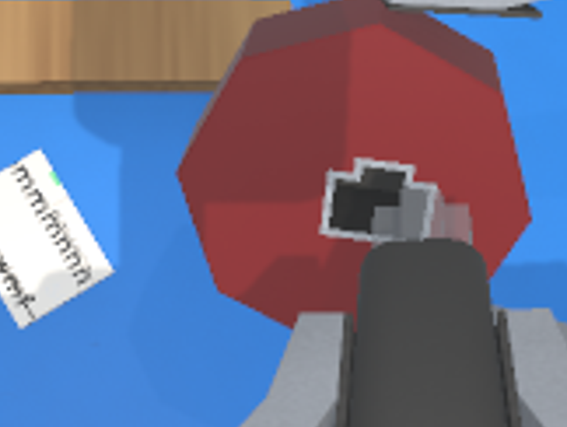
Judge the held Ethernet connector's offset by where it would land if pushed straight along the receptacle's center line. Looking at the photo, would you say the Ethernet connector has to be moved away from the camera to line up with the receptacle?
Yes

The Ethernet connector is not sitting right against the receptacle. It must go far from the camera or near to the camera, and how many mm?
Far from the camera, by 1.3 mm.

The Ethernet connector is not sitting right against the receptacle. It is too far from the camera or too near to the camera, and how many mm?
Too near to the camera, by 1.3 mm.

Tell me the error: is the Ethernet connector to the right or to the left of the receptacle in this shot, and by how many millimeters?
To the right, 5.6 millimeters

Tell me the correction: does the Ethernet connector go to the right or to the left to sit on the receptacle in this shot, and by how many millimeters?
To the left, 5.6 millimeters

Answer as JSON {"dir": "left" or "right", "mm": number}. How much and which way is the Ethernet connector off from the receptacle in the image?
{"dir": "right", "mm": 5.6}

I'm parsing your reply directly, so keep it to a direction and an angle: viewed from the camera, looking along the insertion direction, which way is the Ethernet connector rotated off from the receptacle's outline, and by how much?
counterclockwise 10°

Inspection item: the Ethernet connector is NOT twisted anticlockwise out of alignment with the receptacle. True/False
False
